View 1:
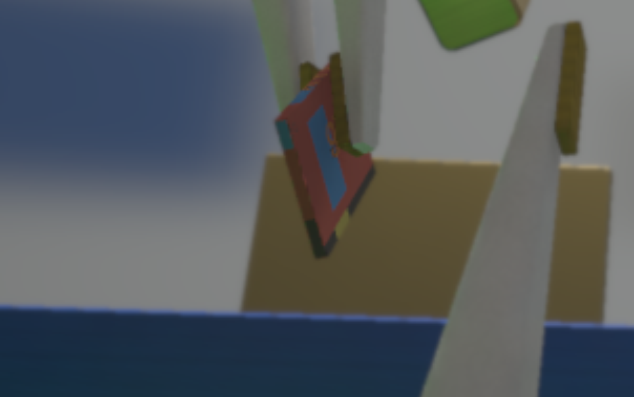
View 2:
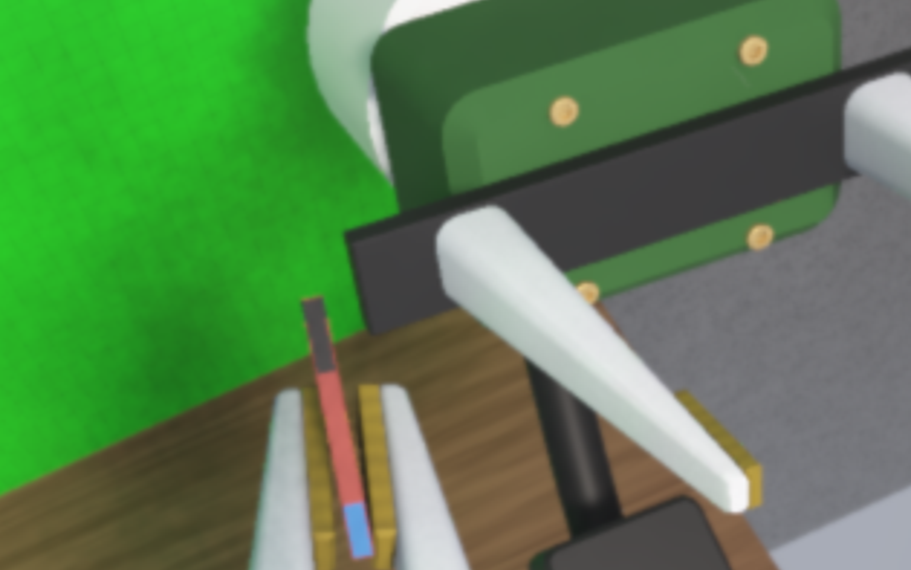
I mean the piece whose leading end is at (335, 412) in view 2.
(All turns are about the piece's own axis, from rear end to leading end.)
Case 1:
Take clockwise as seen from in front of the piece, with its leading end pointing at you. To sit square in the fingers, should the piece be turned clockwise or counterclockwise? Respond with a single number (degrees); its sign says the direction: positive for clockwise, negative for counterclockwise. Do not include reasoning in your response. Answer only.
-8.4
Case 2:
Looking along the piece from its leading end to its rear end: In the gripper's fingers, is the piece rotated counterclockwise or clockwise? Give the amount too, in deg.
Clockwise, 8.4°
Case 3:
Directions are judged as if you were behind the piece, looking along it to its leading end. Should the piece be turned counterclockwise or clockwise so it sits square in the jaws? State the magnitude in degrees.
Clockwise, 8.4°
